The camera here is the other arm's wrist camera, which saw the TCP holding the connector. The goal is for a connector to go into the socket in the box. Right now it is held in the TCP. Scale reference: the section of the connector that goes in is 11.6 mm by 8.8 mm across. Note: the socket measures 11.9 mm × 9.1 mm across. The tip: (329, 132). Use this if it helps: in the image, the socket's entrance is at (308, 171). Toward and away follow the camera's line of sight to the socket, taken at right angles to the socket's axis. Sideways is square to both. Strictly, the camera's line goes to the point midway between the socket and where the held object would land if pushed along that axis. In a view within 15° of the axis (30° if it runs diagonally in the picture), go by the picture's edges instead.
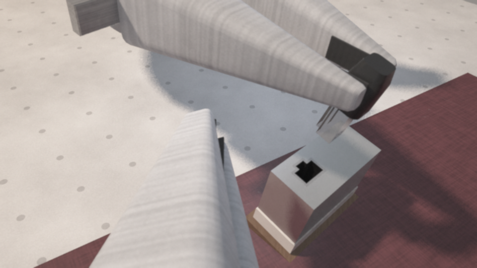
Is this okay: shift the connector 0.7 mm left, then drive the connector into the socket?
No. Swing the connector's back end 8 degrees left and 5 degrees toward the camera, pivoting on its tip. Roll it 3 degrees clockwise, as seen from its back end. Then make that move, and push it straight in.
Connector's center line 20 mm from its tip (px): (357, 95)
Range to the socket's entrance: 17.0 cm
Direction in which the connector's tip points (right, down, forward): [-0.31, 0.65, 0.69]
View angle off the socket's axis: 41 degrees
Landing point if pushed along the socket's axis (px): (310, 172)
